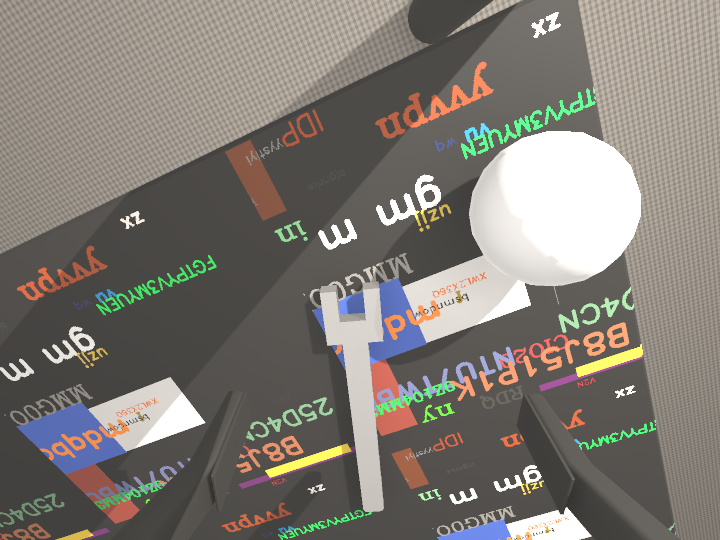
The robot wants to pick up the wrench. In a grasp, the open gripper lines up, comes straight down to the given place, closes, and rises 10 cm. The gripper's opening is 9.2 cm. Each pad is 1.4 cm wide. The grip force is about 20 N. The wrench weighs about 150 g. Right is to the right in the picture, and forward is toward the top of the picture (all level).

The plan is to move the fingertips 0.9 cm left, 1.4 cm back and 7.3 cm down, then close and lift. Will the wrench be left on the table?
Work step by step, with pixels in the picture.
Open fingertips: (270, 330) and (445, 332)
Their height above the table: 0.3 cm
Way in: clear.
The fingers overlap it by 0.5 cm from their tips.
Width at the pads: 2.9 cm
Once gripped, the pads press on it head-on.
Weight: about 150 g
Center of mass: (362, 401), 4.6 cm horizontally from the middle of where it's gripped
The pads can hold that.
Answer: No

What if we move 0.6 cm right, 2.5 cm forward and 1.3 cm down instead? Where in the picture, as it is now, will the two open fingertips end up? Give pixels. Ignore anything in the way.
(270, 324) and (535, 327)

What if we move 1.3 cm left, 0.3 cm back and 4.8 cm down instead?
(249, 336) and (450, 338)

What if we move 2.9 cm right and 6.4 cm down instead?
(342, 313) and (528, 316)
